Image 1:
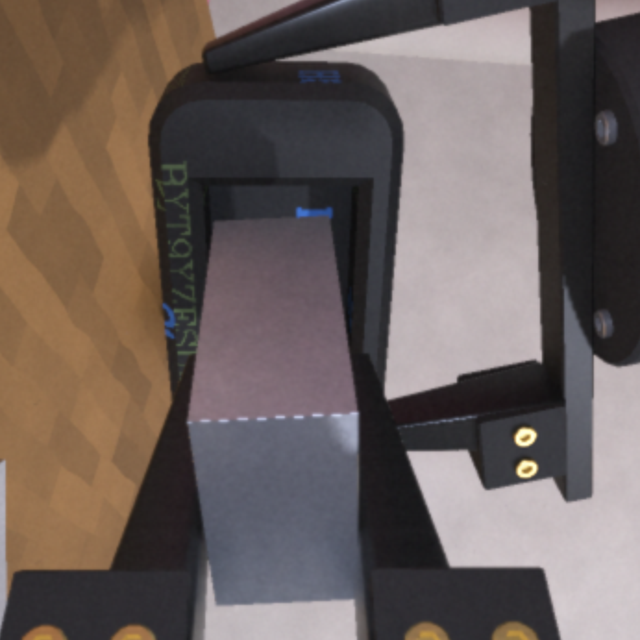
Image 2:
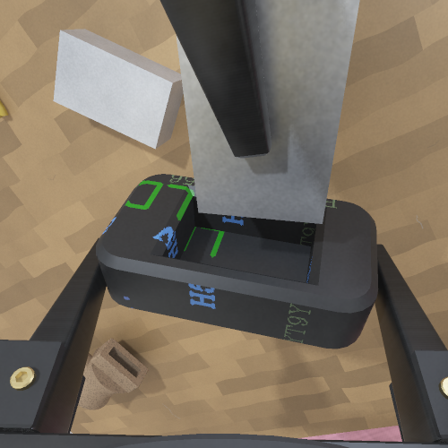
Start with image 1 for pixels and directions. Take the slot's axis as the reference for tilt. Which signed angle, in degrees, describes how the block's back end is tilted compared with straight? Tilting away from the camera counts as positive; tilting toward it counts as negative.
+3°
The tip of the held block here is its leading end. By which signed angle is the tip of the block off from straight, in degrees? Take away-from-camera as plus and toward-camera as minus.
-3°
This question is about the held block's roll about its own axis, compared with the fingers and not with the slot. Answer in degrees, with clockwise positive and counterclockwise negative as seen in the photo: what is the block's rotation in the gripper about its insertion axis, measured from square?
-3°
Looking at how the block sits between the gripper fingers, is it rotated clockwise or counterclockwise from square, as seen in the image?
Counterclockwise
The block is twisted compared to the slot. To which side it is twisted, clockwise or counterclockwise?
Counterclockwise
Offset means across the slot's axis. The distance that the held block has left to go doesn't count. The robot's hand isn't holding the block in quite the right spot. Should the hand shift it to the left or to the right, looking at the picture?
It should shift it to the right.
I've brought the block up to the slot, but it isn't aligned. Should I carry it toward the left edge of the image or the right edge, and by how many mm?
The right edge, 1 mm
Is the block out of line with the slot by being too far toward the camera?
Yes
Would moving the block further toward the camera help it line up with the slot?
No
